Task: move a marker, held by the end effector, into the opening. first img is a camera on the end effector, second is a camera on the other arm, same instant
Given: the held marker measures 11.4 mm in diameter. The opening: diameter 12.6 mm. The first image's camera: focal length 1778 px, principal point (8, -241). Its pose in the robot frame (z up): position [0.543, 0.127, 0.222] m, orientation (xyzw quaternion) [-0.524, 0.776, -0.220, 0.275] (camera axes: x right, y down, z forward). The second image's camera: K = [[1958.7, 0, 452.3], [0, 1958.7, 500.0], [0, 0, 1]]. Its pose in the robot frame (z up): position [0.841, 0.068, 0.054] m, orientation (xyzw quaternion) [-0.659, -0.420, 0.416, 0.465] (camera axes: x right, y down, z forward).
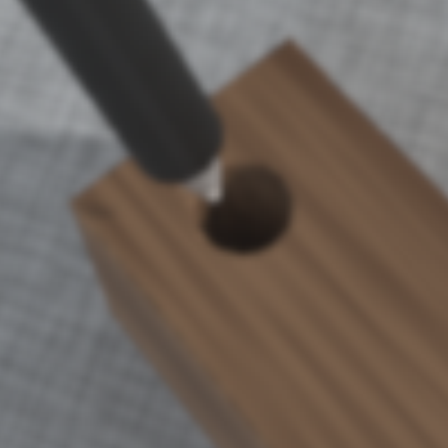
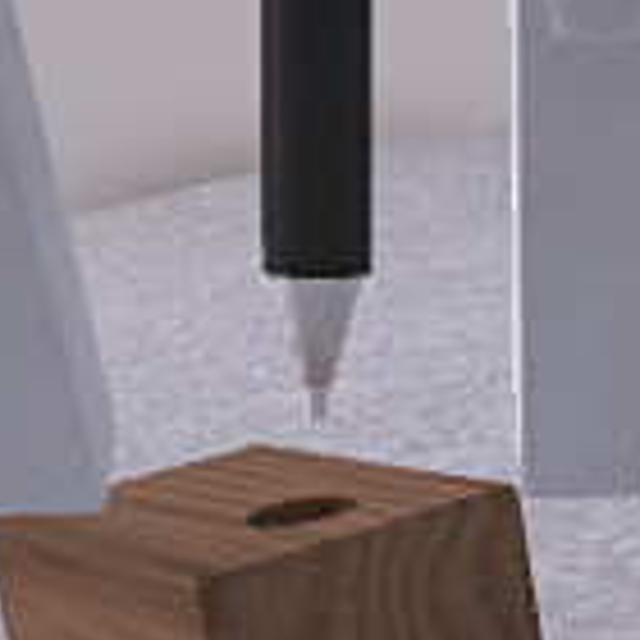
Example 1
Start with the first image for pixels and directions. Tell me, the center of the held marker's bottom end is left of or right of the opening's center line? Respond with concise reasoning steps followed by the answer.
Bottom at (214, 195), opening at (242, 206)
Gap along the axis ≈ 8.7 mm
Pushed straight in, it lands at (222, 226)
Its miss has a component of 24.2 px left
Scale that way ≈ 7.88 px/mm
Offset = 24.2 / 7.88 = 3.1 mm
So: left
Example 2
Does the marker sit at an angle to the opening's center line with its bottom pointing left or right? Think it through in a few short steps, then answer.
Bottom at (214, 195)
30 mm back along its center line: (139, 81)
If it were straight, that would be at (185, 74)
The difference has a component of 46.3 px left
At about 9.03 px/mm, that's 46.3 / 9.03 = 5.1 mm
Its upper end leans asin(5.1 / 30) = 10° that way, so its bottom points right
So: right
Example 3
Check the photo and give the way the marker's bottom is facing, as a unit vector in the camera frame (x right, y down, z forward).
[0.36, 0.60, 0.72]
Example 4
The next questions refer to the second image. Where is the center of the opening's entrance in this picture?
(303, 509)
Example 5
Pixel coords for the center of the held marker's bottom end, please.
(317, 420)
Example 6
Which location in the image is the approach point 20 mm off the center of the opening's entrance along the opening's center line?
(269, 322)
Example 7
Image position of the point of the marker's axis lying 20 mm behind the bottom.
(317, 229)
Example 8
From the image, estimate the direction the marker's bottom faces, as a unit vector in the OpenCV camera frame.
[-0.01, 0.97, 0.22]
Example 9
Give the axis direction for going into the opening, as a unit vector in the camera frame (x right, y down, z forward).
[0.16, 0.96, 0.22]
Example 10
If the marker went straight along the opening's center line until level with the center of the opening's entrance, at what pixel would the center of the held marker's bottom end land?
(331, 500)
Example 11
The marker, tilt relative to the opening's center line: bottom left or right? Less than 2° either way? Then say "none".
left
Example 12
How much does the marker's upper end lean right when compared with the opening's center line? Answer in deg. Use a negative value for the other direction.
+10
